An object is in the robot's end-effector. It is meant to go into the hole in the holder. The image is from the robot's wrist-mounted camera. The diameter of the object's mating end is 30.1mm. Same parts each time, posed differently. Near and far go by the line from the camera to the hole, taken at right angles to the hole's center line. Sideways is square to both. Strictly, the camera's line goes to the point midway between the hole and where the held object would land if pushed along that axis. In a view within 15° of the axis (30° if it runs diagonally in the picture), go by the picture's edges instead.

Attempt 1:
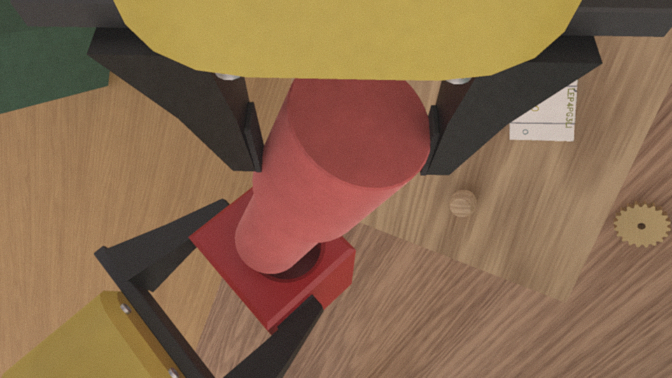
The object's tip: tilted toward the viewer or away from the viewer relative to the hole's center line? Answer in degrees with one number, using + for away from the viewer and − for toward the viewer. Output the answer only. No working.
9
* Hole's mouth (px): (287,244)
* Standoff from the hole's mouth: 0.50 cm

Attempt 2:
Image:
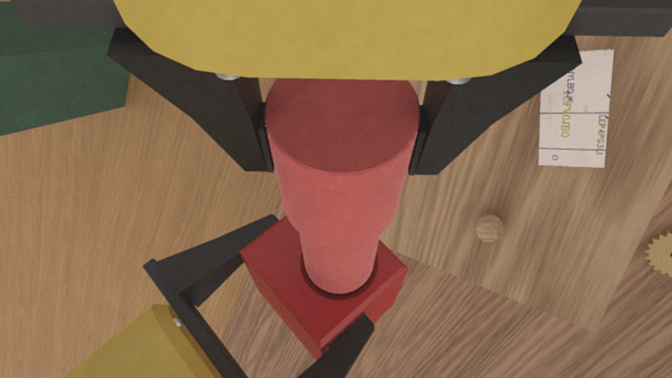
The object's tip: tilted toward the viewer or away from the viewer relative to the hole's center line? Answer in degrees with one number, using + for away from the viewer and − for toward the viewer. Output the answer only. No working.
0
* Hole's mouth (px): (339,261)
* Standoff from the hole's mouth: 0.12 cm

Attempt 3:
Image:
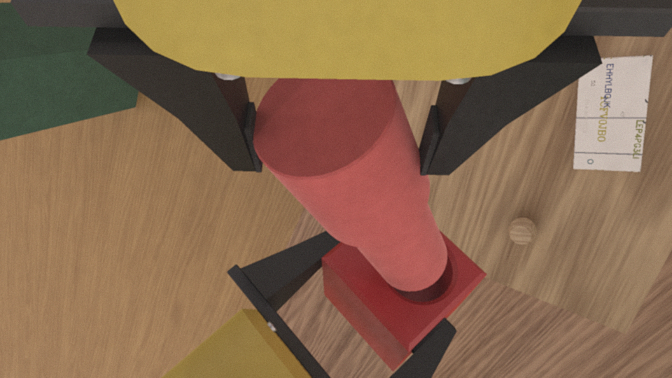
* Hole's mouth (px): (420,267)
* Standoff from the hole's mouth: 1.41 cm

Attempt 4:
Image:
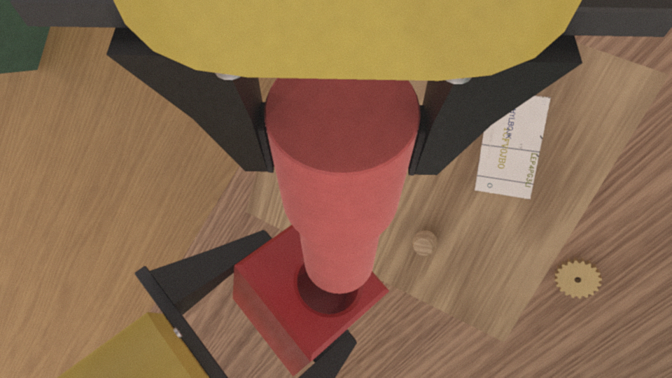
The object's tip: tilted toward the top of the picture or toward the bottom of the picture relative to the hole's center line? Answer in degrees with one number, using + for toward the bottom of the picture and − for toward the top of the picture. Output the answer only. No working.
1
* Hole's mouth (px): (329,281)
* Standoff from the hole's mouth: 2.32 cm

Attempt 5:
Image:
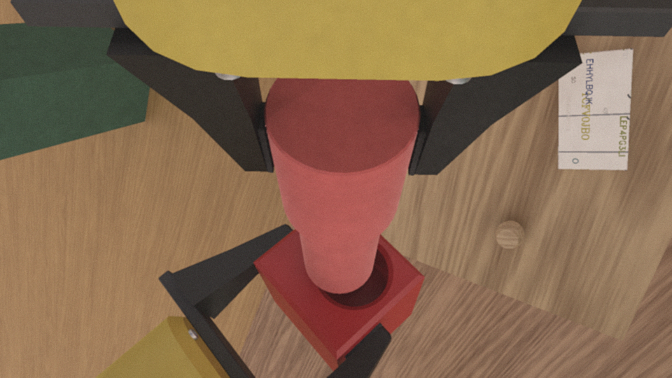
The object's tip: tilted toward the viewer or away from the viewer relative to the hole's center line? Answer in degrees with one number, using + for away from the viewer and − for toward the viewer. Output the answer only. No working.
1
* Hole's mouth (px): (353,270)
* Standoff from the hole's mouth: 0.10 cm

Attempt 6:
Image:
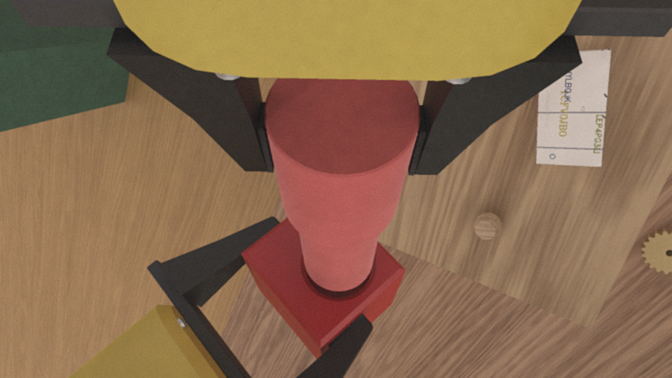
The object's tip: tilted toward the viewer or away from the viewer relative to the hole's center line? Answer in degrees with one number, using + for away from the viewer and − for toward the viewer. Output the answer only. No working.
0
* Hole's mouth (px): (338,263)
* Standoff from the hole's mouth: 0.68 cm

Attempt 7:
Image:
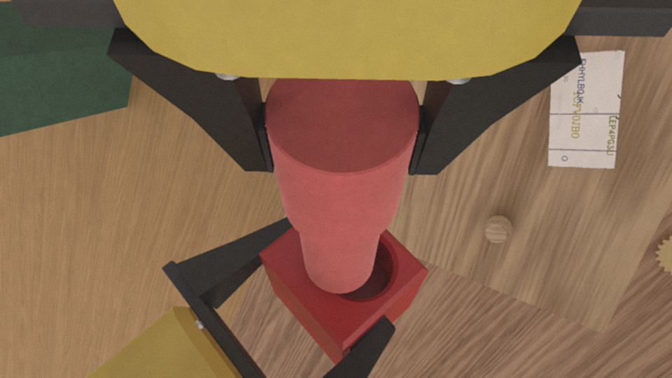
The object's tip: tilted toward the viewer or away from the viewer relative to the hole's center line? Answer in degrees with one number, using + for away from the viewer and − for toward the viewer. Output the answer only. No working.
0
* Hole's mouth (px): (359,263)
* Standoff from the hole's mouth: 0.14 cm
